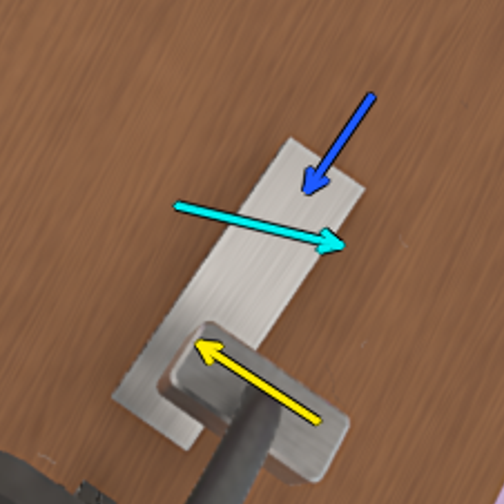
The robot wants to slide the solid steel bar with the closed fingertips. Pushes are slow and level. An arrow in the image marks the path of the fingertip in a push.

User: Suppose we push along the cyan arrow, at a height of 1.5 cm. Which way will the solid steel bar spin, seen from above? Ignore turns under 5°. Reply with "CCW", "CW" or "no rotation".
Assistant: CW
